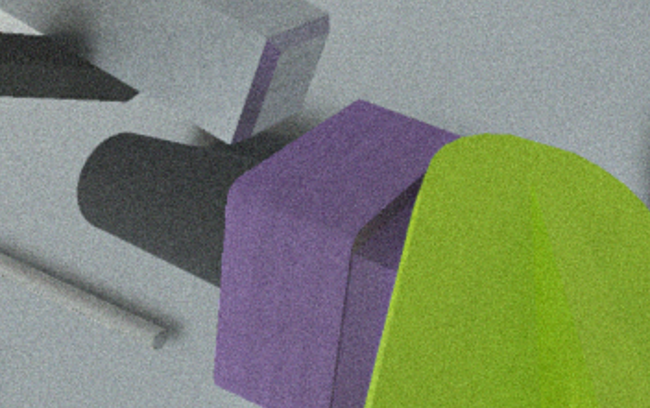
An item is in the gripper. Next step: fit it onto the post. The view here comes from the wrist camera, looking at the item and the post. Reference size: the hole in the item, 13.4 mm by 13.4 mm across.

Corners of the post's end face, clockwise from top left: [281, 52], [329, 32], [300, 109], [251, 136]
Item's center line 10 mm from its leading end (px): [377, 271]
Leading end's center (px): [290, 234]
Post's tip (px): [291, 83]
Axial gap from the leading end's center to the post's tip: 9.8 mm
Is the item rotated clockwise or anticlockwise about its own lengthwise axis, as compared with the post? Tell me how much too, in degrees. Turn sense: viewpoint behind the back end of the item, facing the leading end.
Anticlockwise, 6°
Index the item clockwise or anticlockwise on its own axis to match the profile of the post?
Clockwise
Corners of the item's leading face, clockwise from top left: [226, 182], [363, 93], [338, 274], [210, 391]
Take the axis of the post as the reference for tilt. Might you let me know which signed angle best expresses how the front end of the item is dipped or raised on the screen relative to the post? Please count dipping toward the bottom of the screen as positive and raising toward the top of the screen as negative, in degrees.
+8°
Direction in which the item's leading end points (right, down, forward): [-0.90, -0.31, 0.30]
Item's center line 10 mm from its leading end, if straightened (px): [374, 285]
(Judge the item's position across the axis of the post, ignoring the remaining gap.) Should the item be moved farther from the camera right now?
Yes
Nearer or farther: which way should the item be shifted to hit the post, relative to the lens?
Farther
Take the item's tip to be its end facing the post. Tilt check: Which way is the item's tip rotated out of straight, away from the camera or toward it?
The tip is rotated 8° away from the camera.
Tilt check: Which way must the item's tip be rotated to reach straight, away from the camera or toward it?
The tip must be rotated 8° toward the camera.
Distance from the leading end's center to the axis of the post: 13.9 mm
